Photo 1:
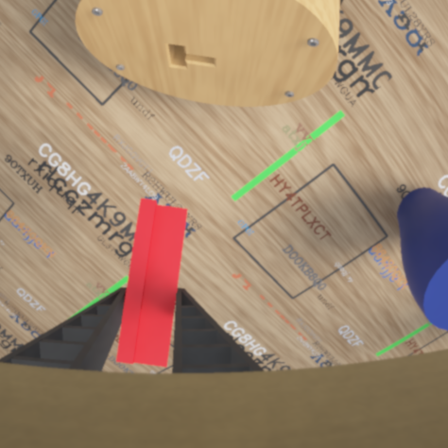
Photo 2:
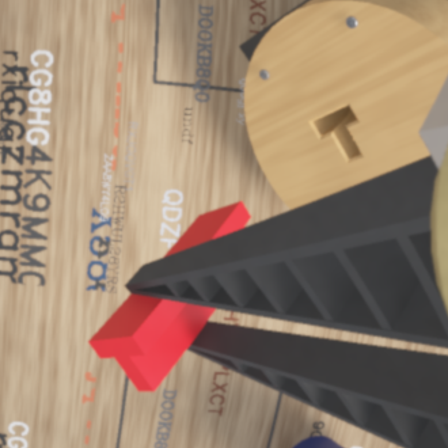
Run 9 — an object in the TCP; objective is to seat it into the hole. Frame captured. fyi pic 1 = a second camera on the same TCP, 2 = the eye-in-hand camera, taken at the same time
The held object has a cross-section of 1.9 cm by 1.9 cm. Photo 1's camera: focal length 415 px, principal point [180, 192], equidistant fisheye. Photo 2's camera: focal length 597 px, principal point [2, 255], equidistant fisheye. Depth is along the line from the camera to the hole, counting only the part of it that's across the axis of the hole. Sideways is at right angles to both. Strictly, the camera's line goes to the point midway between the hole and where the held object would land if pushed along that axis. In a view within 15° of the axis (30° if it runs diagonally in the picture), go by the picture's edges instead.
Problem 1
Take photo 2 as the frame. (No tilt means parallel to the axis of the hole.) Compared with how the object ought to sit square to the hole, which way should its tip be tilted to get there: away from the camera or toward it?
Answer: Toward it
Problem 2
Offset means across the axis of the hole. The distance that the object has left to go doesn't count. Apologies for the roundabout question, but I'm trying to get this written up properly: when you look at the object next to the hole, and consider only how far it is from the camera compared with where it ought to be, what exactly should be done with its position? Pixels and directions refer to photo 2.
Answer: Move it closer to the camera
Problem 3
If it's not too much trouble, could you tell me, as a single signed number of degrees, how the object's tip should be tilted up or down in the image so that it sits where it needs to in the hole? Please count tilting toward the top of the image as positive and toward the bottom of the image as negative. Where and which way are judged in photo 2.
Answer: -6°
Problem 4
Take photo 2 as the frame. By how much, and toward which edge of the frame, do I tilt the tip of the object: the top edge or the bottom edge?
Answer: 6° toward the bottom edge
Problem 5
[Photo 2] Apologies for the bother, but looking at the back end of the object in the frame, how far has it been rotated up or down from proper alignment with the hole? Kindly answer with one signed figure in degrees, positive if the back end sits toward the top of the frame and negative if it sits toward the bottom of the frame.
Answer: -6°
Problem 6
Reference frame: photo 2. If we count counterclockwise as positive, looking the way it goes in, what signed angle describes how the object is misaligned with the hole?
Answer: -4°
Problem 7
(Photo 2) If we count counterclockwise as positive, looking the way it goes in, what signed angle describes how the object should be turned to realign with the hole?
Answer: 4°
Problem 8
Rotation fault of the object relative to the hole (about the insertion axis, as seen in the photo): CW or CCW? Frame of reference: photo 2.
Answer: CW
